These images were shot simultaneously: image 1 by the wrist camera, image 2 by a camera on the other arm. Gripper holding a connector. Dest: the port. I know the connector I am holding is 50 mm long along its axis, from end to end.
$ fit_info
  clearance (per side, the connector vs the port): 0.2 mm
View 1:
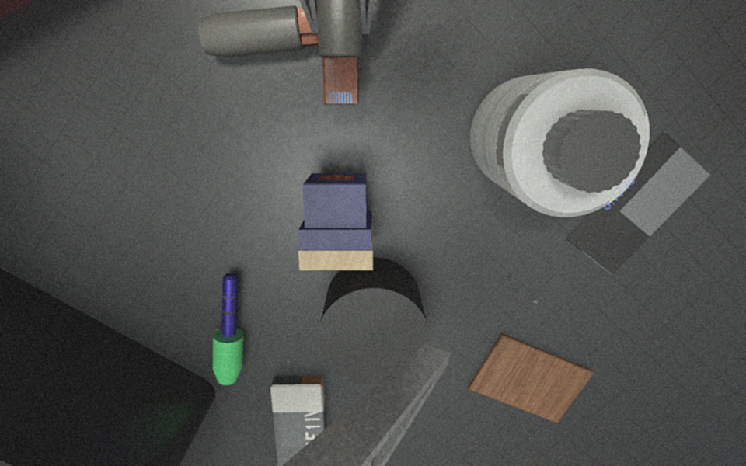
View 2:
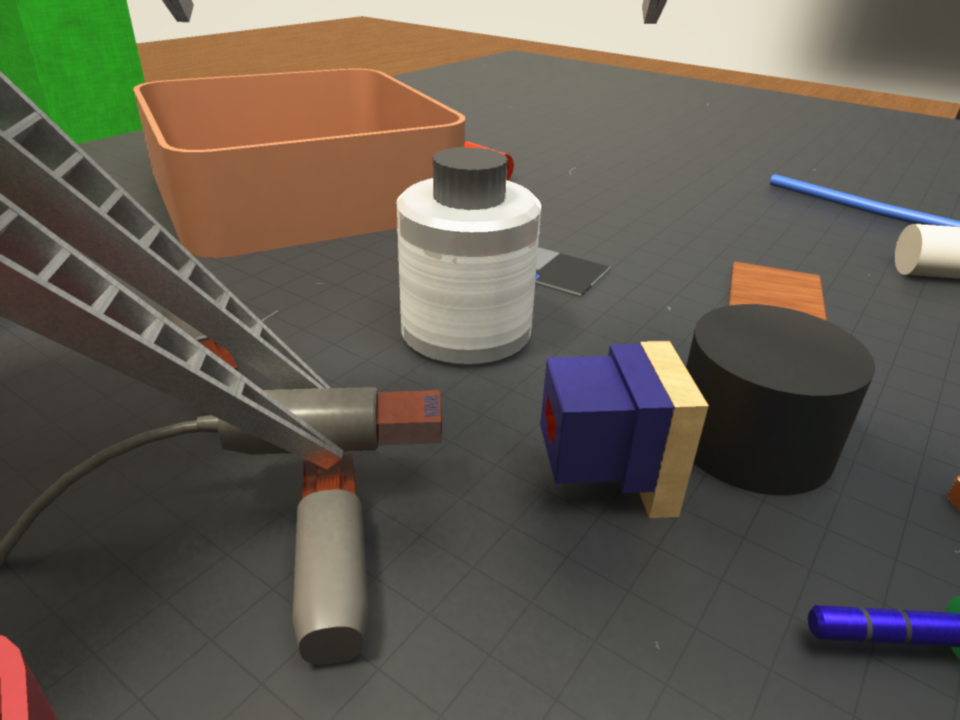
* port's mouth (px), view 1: (336, 177)
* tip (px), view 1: (341, 104)
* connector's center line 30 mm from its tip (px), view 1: (339, 7)
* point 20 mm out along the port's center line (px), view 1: (334, 121)
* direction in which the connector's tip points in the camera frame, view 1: [0.00, 0.95, 0.32]
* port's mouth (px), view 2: (550, 419)
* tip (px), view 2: (441, 416)
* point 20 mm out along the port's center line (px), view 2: (466, 422)
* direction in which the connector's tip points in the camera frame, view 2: [1.00, -0.02, 0.10]
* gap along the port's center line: 0.026 m
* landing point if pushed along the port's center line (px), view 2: (548, 412)
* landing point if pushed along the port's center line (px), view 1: (343, 177)
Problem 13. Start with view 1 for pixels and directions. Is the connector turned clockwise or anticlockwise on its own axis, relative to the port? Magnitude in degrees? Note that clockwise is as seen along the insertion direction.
clockwise, 2 degrees
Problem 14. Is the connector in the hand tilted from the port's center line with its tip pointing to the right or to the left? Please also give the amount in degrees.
0 degrees
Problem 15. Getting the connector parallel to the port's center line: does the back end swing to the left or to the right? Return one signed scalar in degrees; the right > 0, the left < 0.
0
